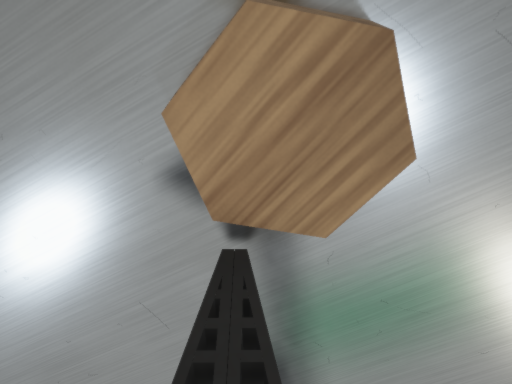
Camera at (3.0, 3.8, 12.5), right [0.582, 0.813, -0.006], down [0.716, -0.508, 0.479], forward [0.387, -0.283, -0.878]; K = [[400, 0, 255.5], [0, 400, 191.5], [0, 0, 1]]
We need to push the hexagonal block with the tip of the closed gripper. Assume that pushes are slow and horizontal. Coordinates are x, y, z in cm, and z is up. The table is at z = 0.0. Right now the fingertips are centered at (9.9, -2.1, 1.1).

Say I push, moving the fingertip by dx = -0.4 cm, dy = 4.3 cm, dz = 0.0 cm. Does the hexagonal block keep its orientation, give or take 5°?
No
